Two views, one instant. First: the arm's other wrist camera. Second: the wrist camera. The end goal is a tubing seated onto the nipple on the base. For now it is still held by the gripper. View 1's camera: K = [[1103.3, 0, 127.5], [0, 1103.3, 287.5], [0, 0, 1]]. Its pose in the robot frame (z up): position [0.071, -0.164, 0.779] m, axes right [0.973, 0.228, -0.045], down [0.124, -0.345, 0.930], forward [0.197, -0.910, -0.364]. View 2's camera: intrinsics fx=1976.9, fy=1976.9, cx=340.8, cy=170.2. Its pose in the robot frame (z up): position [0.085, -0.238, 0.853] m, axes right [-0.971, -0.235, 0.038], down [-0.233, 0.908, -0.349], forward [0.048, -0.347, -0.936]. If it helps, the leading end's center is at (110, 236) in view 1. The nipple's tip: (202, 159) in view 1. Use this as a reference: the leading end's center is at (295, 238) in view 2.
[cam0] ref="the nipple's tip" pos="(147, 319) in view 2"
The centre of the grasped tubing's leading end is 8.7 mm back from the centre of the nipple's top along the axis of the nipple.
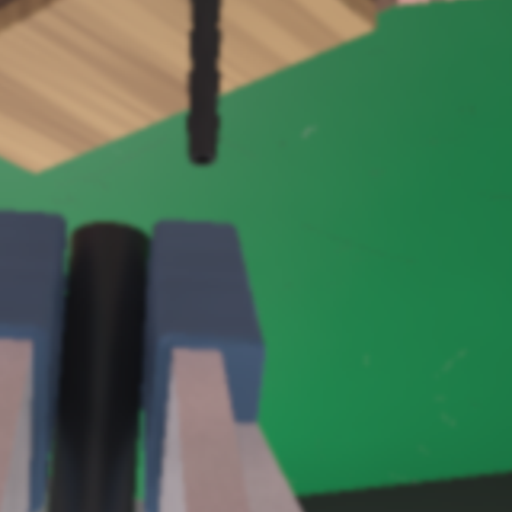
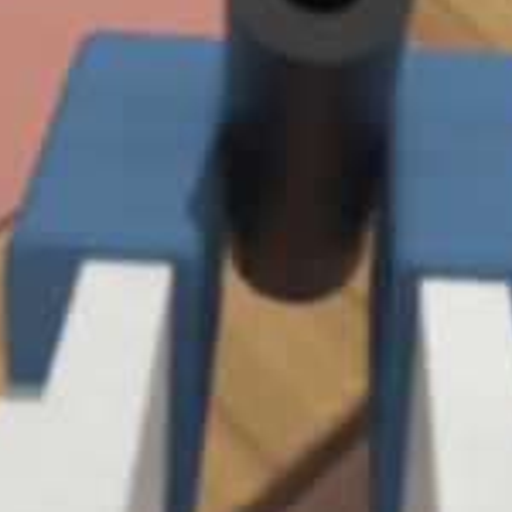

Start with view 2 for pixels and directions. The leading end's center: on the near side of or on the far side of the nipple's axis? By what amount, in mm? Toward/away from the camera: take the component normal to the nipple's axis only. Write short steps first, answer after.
View 2: leading end at (295, 238), nipple at (147, 319)
View 1: leading end at (110, 236), nipple at (202, 159)
Let g be the gap along the axis, d the offset away from view 2's camera, and s the offset to the right in view 2
s ≈ 10.5 mm
In view 2 it looks 3.4 mm out along the axis: 0.28 g + 0.95 d - 0.13 s = 3.4
In view 1 it looks 9.0 mm out along the axis: 0.88 g + 0.47 d + 0.02 s = 9.0
Solving: g = 8.7 mm, d = 2.5 mm
=> 2.5 mm to the far side
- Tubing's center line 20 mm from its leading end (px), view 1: (98, 403)
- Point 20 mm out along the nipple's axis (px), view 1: (198, 322)
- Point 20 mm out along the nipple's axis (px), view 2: (130, 228)
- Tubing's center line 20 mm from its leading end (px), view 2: (306, 123)
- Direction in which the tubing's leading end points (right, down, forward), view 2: [-0.05, 0.37, 0.93]
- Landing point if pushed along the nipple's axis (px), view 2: (293, 277)
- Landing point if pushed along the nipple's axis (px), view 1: (114, 169)

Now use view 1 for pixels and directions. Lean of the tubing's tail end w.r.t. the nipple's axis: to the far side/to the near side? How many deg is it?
1° to the far side

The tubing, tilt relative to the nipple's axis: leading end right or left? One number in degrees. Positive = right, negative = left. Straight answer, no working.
1
